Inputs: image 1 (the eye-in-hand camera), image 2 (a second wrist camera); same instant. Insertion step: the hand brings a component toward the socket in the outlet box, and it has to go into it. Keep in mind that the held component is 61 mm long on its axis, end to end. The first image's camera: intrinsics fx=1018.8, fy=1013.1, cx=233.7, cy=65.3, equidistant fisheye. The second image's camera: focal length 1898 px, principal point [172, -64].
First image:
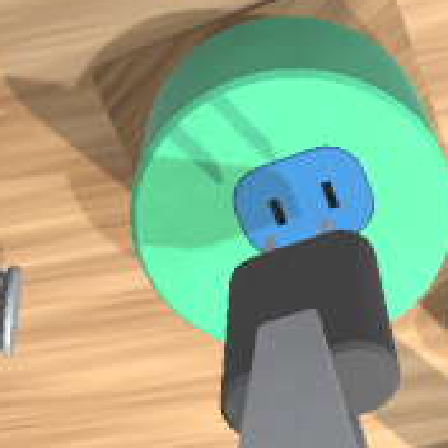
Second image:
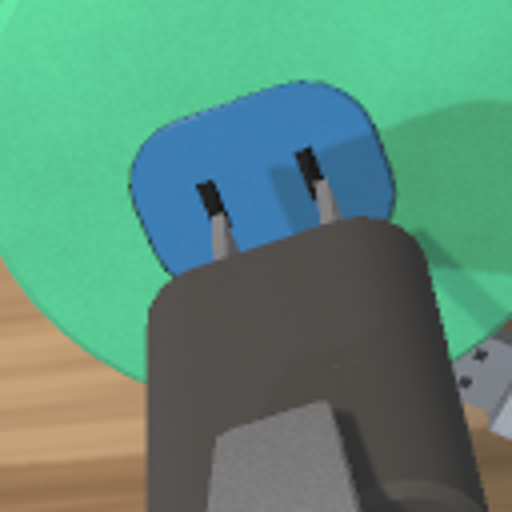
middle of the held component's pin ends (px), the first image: [300, 238]
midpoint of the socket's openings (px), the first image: [303, 203]
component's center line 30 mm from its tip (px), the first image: [304, 305]
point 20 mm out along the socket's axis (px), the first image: [308, 246]
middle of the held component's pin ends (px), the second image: [277, 218]
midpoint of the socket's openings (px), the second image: [263, 190]
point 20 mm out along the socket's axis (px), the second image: [269, 272]
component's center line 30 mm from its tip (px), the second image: [295, 372]
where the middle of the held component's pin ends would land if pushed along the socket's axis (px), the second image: [273, 171]
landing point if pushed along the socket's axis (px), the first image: [298, 213]
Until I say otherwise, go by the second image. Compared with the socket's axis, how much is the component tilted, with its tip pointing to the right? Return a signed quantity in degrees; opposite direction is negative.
-1
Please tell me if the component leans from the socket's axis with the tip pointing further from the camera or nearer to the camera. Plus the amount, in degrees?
nearer, 3°
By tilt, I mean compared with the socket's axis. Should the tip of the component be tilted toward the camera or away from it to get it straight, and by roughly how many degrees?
Away from the camera, 3°
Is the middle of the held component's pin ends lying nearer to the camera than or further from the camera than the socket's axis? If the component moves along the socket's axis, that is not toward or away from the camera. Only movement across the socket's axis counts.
nearer
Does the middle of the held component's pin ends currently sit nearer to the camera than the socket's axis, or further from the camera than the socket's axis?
nearer
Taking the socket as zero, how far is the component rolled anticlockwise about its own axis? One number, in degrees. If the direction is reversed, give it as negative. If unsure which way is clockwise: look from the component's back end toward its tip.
0
